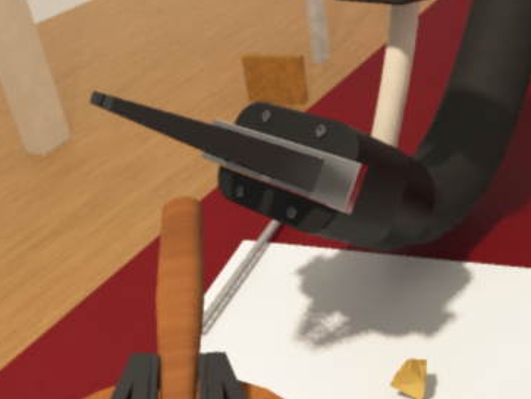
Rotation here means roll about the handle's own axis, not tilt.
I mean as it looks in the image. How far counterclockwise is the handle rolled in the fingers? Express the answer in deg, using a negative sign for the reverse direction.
11

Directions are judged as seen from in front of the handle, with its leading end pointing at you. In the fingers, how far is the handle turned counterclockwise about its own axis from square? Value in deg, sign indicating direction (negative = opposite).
-11

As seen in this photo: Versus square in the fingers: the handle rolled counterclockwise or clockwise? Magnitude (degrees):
Counterclockwise, 11 degrees

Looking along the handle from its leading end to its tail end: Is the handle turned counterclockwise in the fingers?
No
